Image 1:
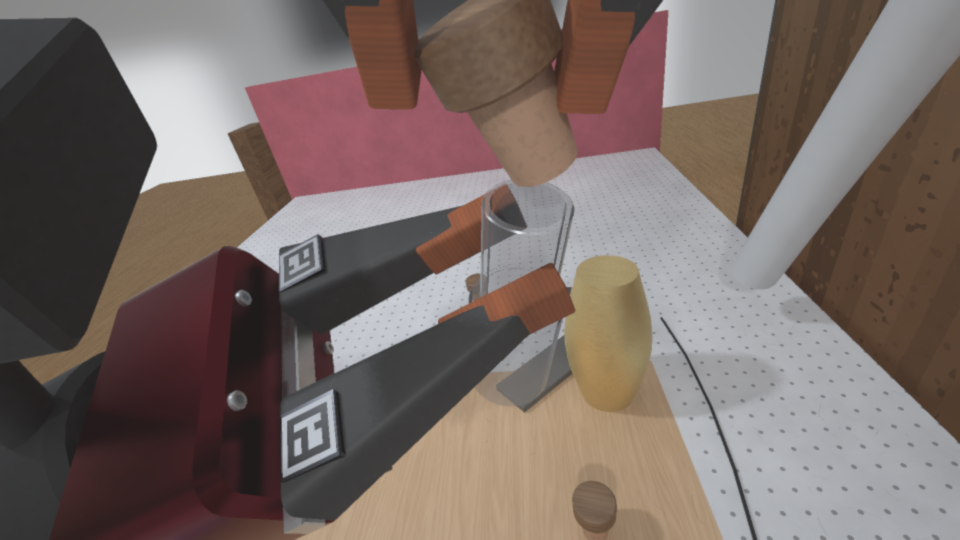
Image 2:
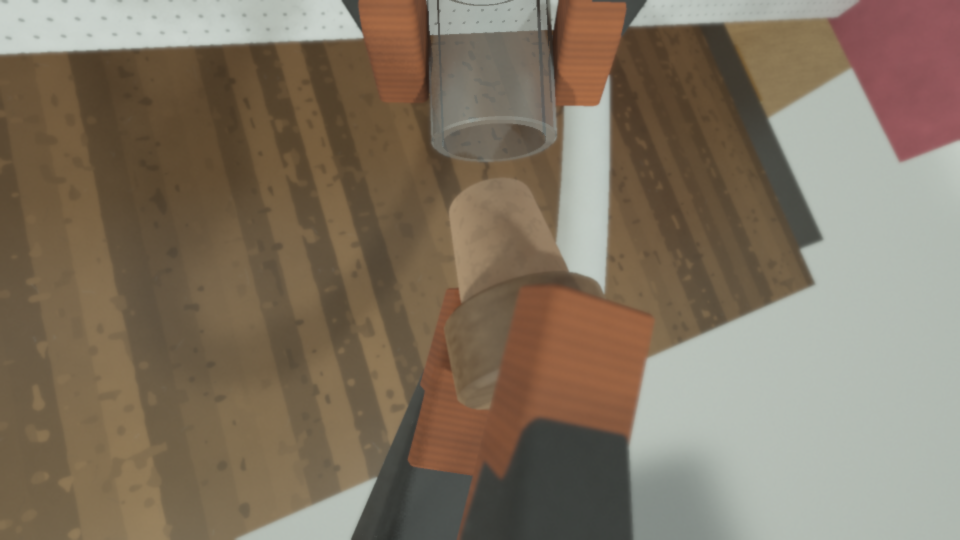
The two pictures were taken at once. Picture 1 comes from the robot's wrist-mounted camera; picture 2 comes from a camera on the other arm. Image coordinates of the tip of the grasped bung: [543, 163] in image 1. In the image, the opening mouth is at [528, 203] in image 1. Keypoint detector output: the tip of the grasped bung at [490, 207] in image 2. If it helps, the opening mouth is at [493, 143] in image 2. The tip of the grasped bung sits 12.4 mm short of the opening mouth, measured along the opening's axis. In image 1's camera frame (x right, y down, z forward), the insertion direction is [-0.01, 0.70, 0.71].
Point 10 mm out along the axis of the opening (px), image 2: [496, 193]

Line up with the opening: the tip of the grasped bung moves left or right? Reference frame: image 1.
Left

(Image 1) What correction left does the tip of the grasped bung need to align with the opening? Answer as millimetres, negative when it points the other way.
3

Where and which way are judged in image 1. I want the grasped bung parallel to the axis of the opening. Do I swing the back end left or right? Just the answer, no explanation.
Right

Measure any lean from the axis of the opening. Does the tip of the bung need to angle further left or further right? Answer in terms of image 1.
Further left
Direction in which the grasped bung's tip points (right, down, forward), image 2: [-0.22, -0.85, 0.48]
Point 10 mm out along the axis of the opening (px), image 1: [531, 171]
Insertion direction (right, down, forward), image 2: [-0.04, -1.00, 0.04]
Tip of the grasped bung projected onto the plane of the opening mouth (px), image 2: [488, 147]
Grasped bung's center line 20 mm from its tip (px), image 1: [509, 90]
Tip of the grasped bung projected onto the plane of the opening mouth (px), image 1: [537, 204]
